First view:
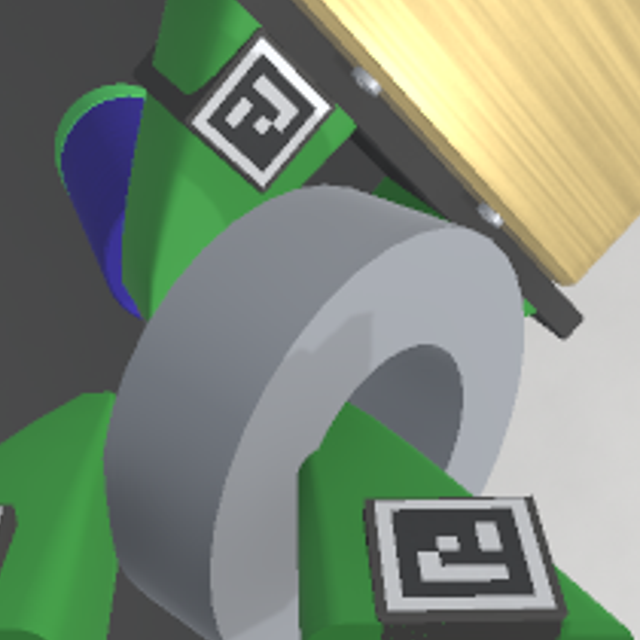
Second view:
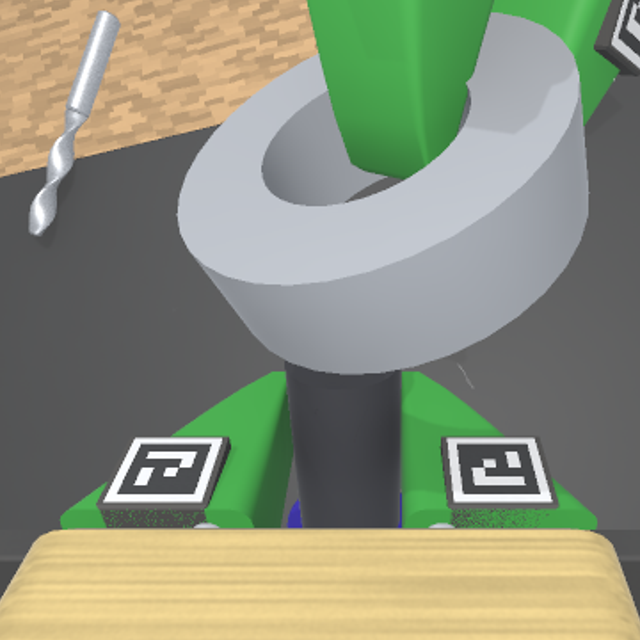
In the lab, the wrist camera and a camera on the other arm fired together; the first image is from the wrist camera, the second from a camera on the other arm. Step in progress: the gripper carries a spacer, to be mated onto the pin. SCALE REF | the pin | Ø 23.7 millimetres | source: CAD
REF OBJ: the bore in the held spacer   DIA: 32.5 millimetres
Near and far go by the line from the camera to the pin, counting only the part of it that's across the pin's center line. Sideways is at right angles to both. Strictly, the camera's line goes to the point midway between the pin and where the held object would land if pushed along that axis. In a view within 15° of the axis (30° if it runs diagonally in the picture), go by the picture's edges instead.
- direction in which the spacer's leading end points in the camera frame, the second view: [0.32, 0.54, 0.78]
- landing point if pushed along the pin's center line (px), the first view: x=221, y=311
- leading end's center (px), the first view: x=277, y=408
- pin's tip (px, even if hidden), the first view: x=245, y=372
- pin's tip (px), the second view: x=343, y=358
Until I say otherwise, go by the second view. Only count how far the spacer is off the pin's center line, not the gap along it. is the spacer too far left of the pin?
no
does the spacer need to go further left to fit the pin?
yes
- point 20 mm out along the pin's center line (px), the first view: x=285, y=441
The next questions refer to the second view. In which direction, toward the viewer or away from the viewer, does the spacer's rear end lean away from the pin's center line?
toward
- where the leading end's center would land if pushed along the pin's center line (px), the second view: x=399, y=372
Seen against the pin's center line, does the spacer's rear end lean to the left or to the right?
left
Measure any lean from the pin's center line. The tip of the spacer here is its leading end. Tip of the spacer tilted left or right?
Right
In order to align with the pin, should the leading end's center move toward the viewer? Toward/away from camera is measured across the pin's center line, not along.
no
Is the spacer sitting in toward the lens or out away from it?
in
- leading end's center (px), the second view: x=400, y=229
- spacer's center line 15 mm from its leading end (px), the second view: x=370, y=153
